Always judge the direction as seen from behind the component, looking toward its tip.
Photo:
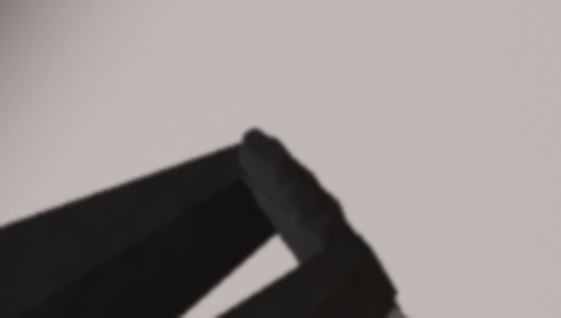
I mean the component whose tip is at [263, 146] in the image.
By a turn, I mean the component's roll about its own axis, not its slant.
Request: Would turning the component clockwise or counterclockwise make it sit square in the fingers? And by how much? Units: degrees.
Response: 8° counterclockwise
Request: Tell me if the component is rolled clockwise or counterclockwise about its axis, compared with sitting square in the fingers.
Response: clockwise
